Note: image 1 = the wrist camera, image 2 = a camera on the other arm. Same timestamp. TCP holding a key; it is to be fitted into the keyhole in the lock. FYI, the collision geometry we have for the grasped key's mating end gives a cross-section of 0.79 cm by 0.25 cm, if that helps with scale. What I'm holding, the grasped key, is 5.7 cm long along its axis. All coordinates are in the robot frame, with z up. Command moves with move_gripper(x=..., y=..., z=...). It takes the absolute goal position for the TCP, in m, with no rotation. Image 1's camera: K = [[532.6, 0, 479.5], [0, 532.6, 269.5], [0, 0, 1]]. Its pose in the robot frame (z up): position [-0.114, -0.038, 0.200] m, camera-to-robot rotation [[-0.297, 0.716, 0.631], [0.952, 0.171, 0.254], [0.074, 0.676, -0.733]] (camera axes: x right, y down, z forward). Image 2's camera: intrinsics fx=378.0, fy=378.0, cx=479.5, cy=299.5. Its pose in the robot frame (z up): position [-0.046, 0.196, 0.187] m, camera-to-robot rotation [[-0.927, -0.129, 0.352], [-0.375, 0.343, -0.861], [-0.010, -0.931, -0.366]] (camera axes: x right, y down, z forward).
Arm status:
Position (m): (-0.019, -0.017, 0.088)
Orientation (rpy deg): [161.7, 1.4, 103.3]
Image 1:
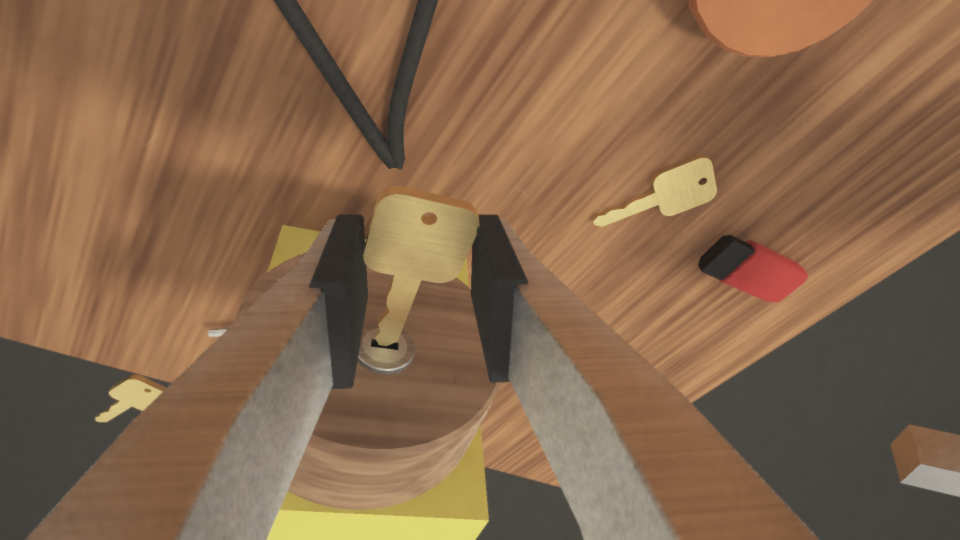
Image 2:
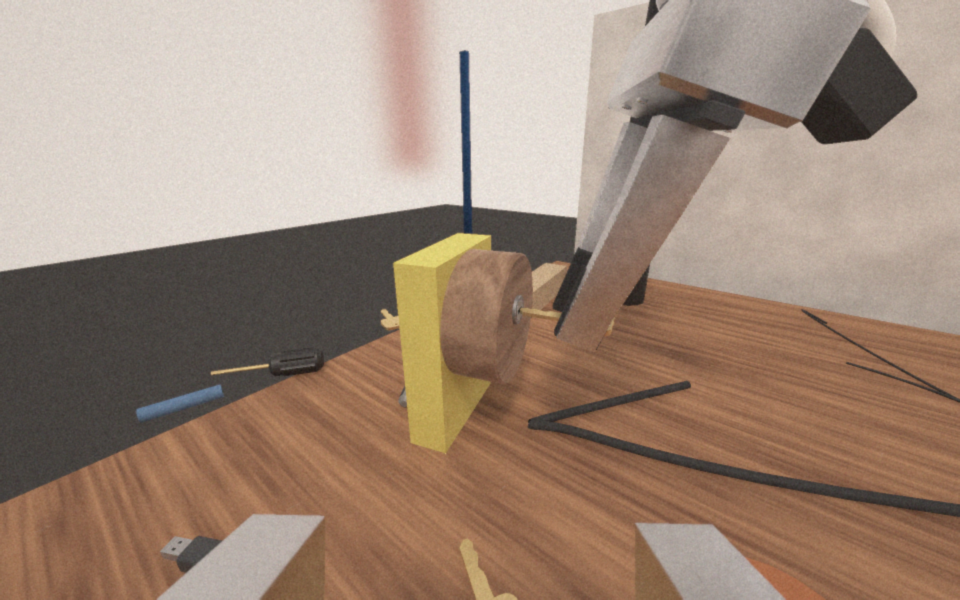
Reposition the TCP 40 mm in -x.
move_gripper(x=-0.059, y=-0.017, z=0.088)
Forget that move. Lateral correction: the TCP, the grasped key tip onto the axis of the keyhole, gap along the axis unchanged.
move_gripper(x=-0.019, y=-0.016, z=0.089)
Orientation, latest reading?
[161.7, 1.4, 103.3]
